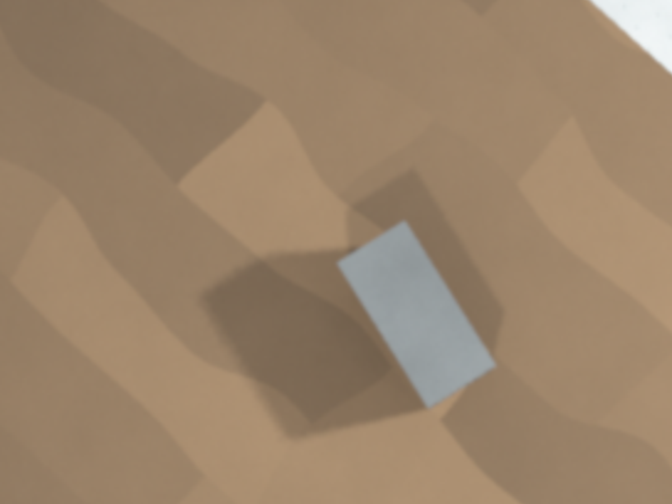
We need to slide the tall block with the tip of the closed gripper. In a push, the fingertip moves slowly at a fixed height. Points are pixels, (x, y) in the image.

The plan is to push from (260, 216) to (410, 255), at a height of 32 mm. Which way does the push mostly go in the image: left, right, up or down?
right

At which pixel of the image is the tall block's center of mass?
(418, 320)

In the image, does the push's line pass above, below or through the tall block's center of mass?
Above it

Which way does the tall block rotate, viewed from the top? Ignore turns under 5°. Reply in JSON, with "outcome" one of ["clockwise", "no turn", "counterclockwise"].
{"outcome": "clockwise"}
